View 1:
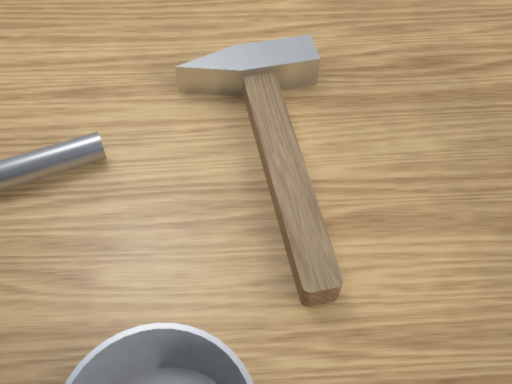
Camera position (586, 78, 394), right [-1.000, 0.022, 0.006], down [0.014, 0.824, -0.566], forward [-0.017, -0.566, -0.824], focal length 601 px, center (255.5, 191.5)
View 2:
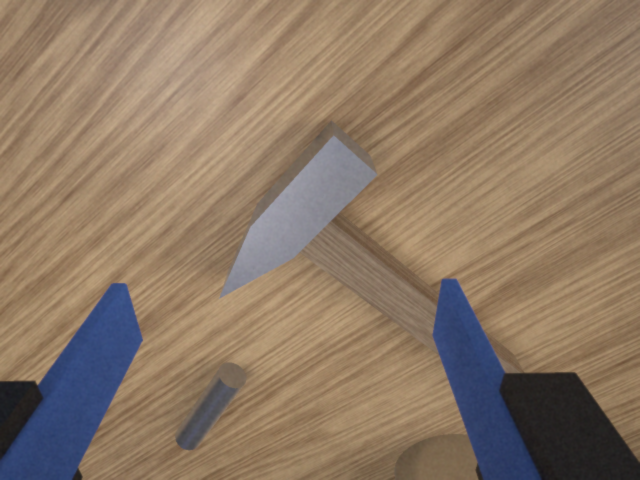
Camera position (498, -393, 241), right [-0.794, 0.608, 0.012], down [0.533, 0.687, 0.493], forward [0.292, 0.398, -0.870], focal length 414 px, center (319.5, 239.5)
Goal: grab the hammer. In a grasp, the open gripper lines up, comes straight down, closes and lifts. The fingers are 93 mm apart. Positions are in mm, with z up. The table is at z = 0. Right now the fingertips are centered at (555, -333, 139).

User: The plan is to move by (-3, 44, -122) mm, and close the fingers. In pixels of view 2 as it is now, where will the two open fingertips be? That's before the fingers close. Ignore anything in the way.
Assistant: (271, 223) and (424, 221)

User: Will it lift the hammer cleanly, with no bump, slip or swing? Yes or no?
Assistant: No
